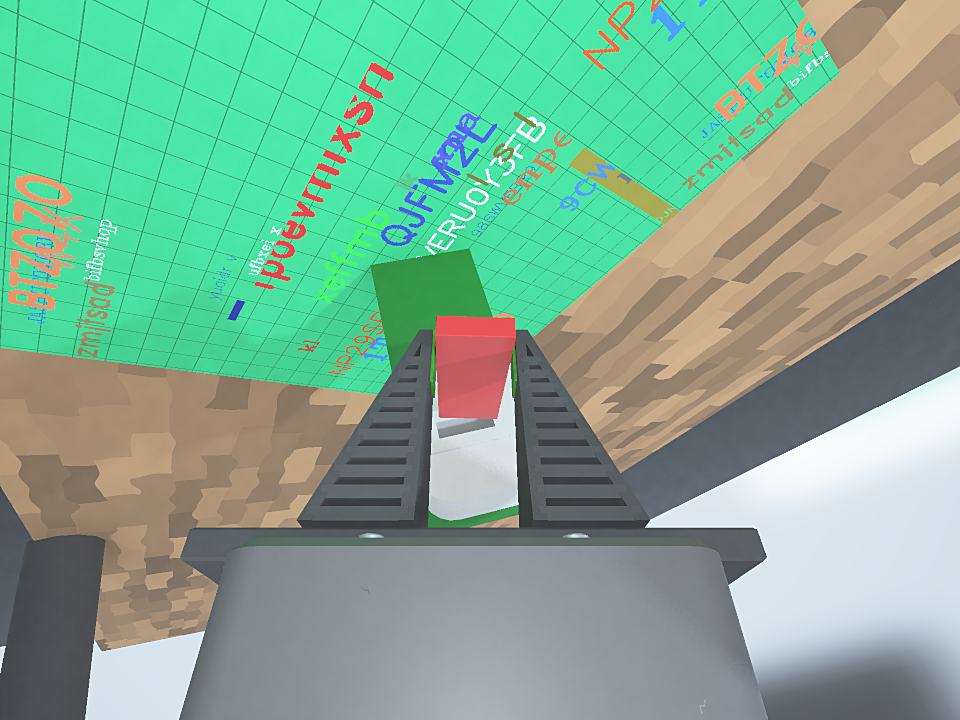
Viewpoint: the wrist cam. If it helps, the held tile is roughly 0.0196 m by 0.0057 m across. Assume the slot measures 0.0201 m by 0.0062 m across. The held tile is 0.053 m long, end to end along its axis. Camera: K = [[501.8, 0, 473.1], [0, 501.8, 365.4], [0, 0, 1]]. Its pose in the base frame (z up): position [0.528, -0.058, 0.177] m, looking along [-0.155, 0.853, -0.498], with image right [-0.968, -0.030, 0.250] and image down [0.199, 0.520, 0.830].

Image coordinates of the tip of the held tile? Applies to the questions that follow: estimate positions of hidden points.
[468, 410]
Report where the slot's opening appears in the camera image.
[465, 424]
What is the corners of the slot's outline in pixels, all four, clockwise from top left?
[435, 422], [490, 410], [495, 426], [439, 438]
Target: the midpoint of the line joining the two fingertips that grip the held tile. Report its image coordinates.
[473, 339]
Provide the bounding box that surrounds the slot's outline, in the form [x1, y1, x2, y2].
[435, 410, 495, 438]
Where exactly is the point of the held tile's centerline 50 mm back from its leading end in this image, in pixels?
[475, 332]
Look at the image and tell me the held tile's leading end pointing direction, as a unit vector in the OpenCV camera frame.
[-0.05, 0.47, 0.88]
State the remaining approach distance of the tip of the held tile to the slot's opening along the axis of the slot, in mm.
9.1 mm
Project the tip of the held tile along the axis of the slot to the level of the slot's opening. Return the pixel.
[467, 422]
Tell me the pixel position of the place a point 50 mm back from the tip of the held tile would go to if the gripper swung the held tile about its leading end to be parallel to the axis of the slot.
[472, 322]
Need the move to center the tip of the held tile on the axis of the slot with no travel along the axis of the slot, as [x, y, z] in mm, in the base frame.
[0.9, 0.0, 0.7]
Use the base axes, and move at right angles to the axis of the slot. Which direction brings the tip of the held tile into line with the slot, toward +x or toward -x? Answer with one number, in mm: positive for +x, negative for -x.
0.9
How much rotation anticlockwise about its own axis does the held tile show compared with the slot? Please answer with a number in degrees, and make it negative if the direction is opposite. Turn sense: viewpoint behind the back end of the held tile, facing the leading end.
-15
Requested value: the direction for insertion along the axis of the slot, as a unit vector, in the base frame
[0.00, 1.00, 0.00]
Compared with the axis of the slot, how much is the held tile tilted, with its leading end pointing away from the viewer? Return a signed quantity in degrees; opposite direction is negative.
3
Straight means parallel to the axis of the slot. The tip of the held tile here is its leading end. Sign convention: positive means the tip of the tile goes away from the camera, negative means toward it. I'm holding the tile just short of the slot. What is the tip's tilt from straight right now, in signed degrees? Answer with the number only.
3
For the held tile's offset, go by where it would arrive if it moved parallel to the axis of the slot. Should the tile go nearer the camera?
Yes
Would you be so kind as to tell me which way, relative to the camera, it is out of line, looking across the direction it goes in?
Away from the camera
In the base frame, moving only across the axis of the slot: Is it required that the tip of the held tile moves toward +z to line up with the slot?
Yes
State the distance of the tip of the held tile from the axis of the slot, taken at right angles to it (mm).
1.2 mm
